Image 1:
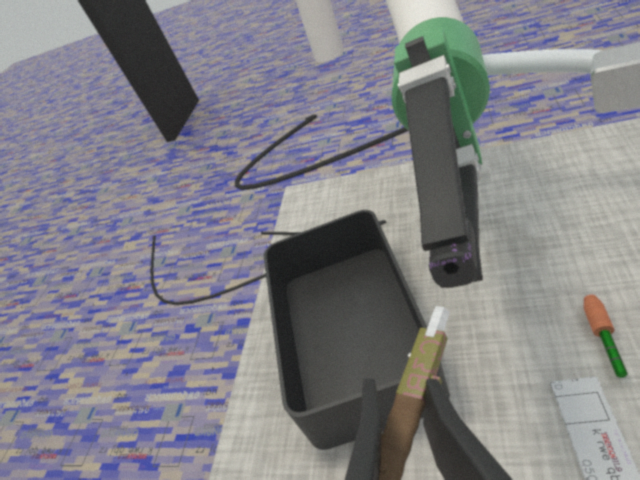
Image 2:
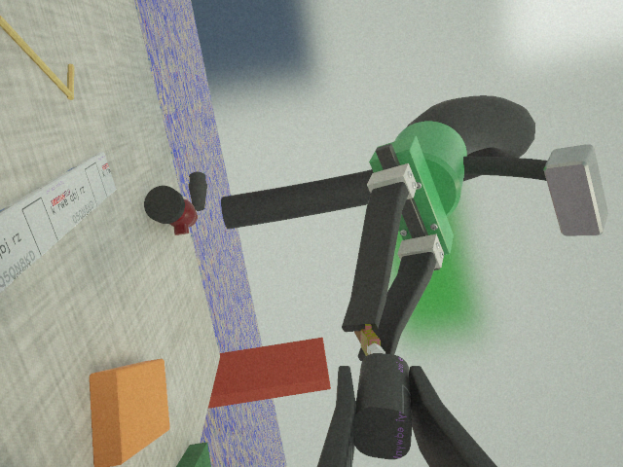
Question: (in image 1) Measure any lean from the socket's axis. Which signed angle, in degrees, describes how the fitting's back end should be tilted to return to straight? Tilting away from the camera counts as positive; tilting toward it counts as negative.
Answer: -16°

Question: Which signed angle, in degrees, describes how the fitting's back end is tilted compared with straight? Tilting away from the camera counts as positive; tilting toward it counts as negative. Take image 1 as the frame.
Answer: +16°

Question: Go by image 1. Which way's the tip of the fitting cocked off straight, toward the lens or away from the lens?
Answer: Toward

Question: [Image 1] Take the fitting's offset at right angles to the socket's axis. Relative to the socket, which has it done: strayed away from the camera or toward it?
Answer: away

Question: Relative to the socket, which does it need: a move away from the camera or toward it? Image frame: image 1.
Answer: toward

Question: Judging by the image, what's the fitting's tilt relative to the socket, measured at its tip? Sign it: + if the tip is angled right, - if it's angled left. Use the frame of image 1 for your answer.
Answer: 15°

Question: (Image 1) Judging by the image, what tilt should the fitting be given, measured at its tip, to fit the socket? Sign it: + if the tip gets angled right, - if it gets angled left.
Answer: -15°

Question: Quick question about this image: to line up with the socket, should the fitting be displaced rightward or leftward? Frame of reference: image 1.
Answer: It should be displaced rightward.
